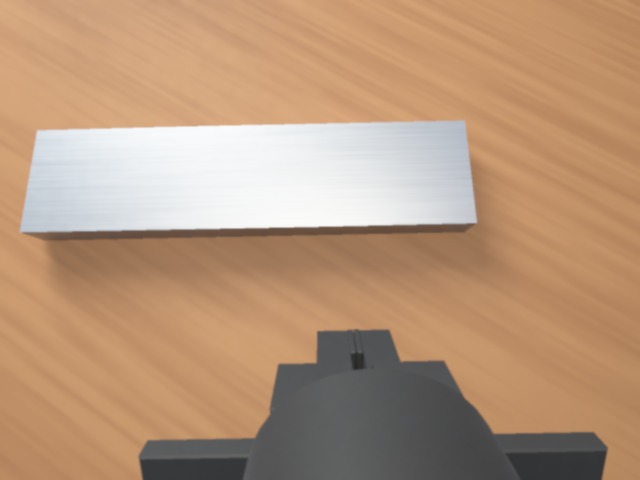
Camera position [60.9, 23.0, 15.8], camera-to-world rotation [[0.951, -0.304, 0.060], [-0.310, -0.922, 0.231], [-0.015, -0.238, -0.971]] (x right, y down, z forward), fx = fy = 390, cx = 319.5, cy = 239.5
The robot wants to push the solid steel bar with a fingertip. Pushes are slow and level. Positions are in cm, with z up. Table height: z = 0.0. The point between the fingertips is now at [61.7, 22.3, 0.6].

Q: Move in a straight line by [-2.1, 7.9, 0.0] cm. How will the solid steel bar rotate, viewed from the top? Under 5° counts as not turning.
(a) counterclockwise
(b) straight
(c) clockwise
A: b
